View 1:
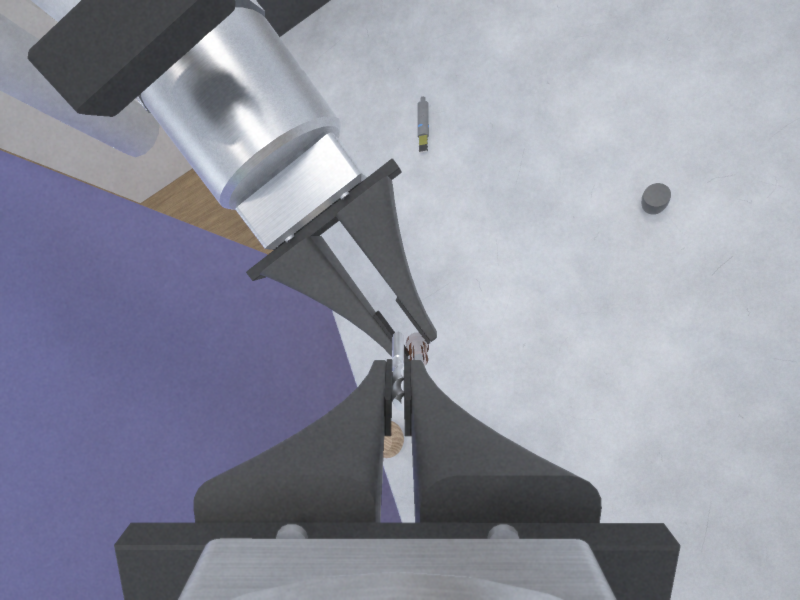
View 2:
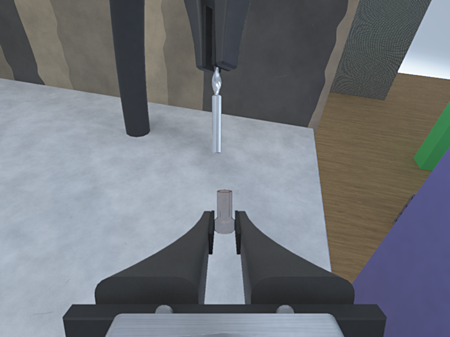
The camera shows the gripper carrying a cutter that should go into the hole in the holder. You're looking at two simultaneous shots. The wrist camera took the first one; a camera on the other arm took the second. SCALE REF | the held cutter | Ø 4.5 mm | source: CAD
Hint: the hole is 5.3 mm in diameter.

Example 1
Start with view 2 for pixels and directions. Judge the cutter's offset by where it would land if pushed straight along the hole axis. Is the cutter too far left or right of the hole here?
left

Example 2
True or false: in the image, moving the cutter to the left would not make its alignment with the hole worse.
False

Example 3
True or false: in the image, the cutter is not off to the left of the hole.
False

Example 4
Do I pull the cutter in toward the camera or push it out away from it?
Push it out away from the camera, 21.5 mm.

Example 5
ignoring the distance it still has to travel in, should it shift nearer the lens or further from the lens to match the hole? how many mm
further from the lens, 21.5 mm
